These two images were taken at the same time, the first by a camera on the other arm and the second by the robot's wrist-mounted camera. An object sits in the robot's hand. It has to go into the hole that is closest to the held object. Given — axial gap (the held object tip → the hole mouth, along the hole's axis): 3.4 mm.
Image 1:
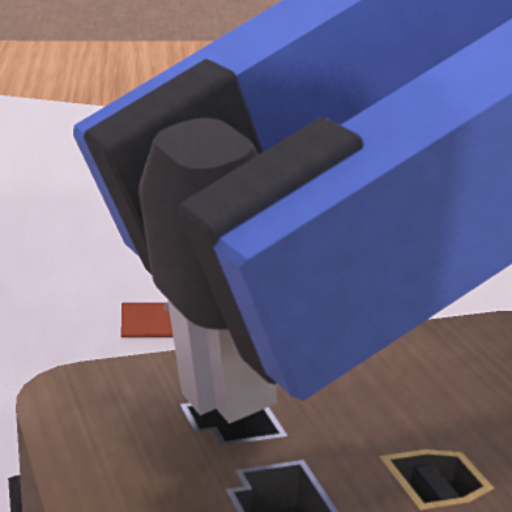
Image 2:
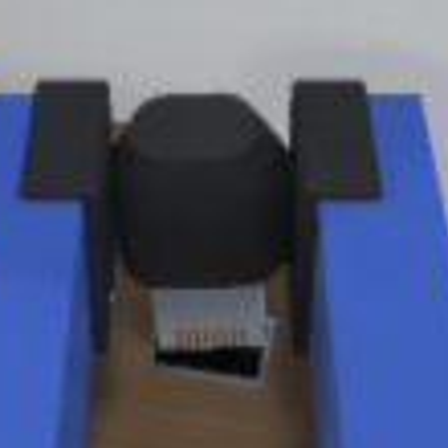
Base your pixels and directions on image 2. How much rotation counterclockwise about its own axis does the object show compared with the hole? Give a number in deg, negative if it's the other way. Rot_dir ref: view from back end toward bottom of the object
10

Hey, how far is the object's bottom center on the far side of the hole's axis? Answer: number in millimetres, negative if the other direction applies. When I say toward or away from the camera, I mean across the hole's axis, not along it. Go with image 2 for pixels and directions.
1.0

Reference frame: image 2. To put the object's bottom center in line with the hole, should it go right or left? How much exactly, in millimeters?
Left, 0.2 mm

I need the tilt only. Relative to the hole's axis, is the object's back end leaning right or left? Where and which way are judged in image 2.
Left

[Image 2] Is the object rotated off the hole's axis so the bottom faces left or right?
Right

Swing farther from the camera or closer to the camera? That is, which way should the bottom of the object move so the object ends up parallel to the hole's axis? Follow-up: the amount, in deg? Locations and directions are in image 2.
Farther, 10 deg

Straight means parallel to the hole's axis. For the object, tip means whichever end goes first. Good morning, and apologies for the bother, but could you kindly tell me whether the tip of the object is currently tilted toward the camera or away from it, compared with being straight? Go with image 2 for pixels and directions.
Toward
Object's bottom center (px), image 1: (230, 389)
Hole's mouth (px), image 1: (236, 412)
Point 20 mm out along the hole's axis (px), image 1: (244, 266)
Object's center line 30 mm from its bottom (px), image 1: (205, 171)
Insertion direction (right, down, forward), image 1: [0.00, 0.87, 0.50]
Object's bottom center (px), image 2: (212, 323)
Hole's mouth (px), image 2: (210, 343)
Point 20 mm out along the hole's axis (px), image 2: (211, 267)
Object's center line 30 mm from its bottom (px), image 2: (195, 149)
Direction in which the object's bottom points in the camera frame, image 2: [0.06, 0.64, 0.77]
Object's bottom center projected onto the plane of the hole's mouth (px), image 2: (212, 335)
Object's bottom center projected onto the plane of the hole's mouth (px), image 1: (229, 413)

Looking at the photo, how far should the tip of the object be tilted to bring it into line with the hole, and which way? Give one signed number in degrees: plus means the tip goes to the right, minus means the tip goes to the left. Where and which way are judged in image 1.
-7°

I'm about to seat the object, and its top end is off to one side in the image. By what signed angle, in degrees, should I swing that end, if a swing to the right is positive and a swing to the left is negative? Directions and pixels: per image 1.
7°
